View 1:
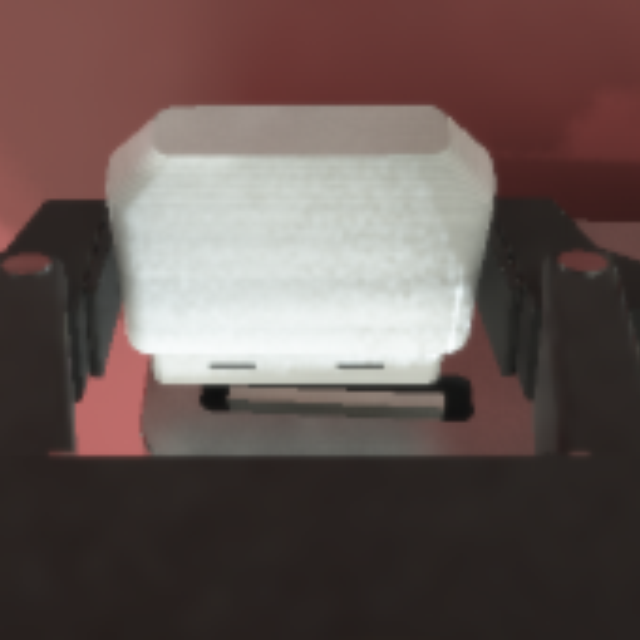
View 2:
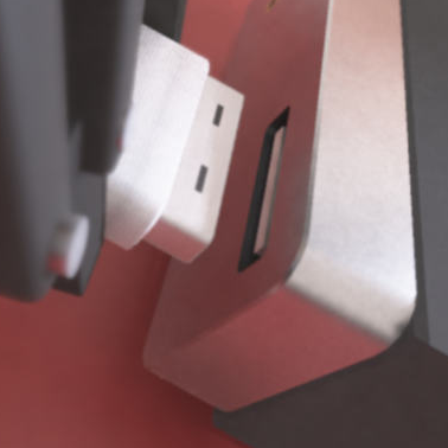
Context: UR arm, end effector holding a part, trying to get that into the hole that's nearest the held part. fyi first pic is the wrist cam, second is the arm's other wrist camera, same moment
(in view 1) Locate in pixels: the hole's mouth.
(336, 393)
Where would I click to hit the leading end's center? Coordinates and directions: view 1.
(295, 361)
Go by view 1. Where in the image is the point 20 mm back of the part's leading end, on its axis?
(298, 252)
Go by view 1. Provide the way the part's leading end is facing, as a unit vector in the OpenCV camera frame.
[0.02, 0.69, 0.73]
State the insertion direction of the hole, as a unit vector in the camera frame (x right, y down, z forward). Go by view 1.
[0.02, 0.69, 0.73]
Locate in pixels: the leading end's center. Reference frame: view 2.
(218, 171)
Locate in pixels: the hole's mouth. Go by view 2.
(265, 181)
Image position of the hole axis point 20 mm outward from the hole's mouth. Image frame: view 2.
(156, 120)
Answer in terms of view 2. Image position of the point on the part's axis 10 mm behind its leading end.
(161, 138)
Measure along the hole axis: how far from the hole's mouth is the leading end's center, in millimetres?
8.7 mm
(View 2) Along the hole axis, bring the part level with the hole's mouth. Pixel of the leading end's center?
(268, 198)
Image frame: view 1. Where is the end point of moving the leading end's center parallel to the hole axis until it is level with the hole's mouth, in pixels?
(294, 402)
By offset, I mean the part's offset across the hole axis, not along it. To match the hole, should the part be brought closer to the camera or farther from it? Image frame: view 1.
Farther
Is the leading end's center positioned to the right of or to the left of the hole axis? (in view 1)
Left
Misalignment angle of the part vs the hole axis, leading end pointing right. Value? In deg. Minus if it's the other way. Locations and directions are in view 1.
0
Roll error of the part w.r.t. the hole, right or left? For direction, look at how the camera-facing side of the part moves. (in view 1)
Right
